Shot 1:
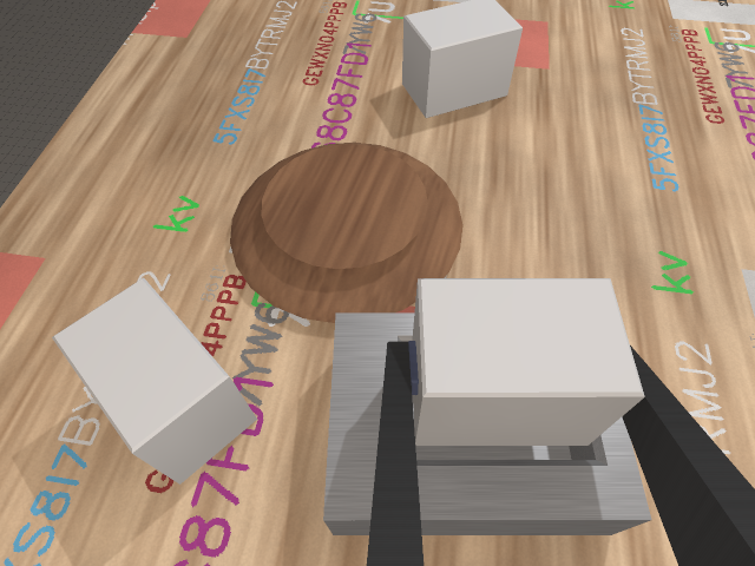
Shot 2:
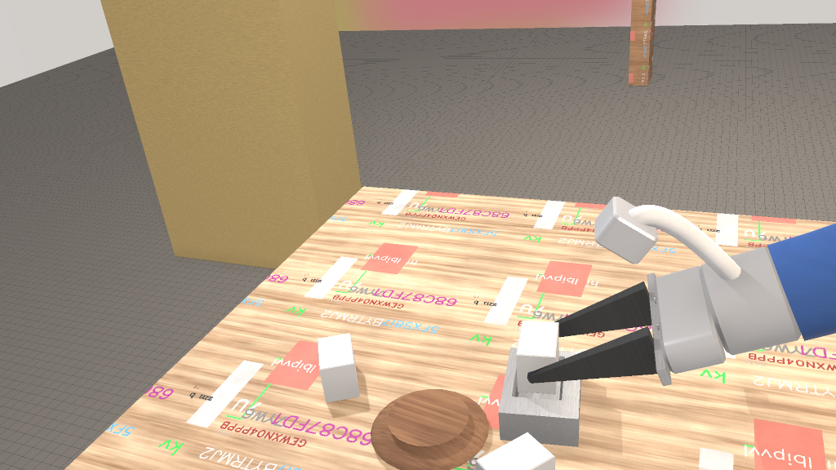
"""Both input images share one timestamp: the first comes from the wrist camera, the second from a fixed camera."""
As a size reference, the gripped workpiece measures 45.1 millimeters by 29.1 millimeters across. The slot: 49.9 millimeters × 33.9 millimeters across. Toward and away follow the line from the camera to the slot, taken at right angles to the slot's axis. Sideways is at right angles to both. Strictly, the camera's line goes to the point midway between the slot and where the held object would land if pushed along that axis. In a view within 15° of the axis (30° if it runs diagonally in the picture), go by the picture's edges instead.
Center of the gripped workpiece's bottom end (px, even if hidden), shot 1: (494, 393)
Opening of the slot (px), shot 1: (494, 395)
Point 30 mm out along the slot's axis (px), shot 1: (517, 348)
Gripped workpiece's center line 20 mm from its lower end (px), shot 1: (508, 363)
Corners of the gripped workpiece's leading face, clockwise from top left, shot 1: (414, 348), (563, 348), (583, 443), (417, 443)
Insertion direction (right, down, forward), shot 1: [0.01, 0.55, 0.84]
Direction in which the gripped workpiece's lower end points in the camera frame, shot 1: [0.01, 0.54, 0.84]
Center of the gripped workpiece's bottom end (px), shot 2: (538, 374)
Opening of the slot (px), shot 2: (539, 375)
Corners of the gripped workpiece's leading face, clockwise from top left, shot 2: (524, 356), (558, 359), (554, 394), (518, 391)
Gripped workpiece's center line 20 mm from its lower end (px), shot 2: (538, 354)
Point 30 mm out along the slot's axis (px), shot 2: (538, 345)
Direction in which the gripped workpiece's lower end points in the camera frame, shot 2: [0.10, 0.88, 0.46]
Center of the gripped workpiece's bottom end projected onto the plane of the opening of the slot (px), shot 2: (538, 376)
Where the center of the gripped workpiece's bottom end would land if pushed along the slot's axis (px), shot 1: (493, 395)
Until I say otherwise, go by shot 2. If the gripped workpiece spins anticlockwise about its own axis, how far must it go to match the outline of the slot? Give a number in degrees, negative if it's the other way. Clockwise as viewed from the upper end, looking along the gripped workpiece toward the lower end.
0
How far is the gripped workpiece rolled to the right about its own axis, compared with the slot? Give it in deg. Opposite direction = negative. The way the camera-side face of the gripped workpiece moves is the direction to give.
0
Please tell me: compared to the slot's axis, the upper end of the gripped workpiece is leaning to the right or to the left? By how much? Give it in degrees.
0 deg
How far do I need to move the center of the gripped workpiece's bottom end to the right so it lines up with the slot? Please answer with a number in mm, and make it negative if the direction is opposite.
+0.3
